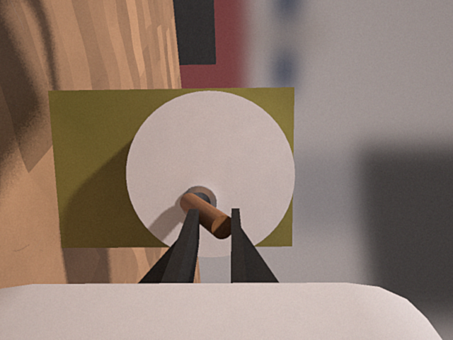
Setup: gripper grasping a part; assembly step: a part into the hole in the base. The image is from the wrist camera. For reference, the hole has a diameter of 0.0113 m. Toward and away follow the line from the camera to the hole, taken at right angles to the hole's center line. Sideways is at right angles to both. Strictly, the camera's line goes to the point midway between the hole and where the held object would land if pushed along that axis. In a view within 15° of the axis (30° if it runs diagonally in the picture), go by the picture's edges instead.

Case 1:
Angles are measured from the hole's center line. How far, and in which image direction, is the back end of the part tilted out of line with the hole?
23° to the right
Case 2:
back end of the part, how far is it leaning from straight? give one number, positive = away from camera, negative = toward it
-11°
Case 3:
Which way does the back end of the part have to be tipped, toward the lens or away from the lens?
Away from the lens
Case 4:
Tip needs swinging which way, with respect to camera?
Toward the camera.
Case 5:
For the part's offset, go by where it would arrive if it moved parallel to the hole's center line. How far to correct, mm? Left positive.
-4 mm
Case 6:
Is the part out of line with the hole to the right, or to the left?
left
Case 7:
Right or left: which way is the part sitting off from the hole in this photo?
left
